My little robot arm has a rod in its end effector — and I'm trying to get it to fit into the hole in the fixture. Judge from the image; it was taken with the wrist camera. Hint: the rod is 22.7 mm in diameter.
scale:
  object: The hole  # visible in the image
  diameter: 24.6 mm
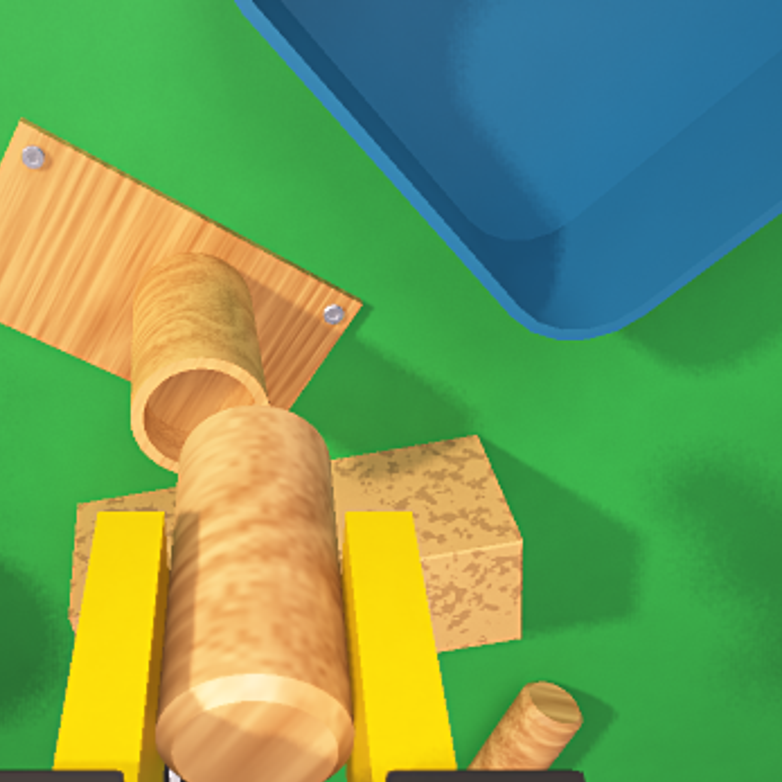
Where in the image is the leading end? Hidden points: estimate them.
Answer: (254, 460)
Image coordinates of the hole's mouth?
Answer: (200, 419)
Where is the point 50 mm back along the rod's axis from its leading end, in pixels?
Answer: (254, 722)
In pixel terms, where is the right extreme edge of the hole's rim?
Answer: (258, 413)
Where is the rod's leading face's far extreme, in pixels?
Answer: (258, 507)
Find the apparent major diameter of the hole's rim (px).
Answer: 115 px
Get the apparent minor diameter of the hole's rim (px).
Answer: 97 px
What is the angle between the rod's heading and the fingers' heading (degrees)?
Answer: 0 degrees
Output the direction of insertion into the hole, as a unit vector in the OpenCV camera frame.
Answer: [-0.08, -0.64, 0.77]
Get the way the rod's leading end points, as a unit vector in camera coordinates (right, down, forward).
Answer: [0.00, -0.66, 0.75]
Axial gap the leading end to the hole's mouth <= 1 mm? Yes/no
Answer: No
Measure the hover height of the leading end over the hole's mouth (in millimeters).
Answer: 60.1 mm
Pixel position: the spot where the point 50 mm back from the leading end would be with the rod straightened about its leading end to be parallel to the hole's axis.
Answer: (289, 712)
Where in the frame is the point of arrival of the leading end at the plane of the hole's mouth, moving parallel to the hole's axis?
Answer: (230, 281)
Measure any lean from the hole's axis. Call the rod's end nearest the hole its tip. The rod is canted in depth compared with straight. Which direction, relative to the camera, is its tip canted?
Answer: Toward the camera
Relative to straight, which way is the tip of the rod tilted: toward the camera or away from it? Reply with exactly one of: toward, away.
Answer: toward
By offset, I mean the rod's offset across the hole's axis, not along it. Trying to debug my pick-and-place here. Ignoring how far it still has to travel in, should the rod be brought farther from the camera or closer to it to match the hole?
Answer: Farther
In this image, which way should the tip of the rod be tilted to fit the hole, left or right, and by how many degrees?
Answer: Left, 5 degrees
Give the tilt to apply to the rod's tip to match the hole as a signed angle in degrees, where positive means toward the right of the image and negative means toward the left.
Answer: -5°
